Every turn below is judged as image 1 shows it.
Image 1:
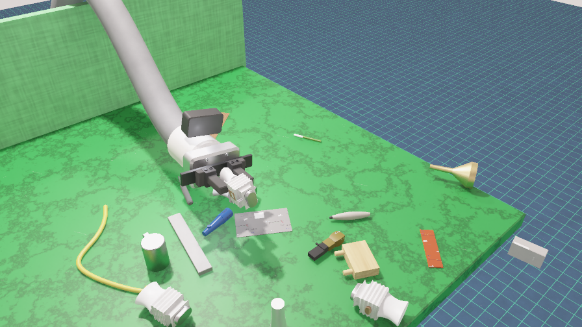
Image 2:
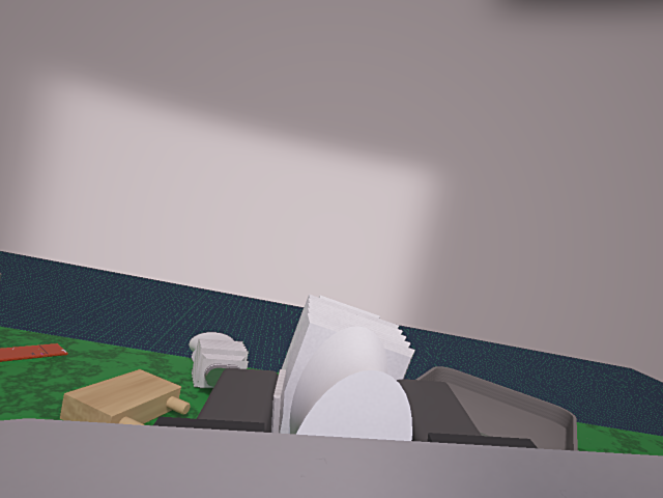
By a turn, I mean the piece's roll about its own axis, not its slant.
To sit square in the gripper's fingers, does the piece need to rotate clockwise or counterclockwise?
Clockwise
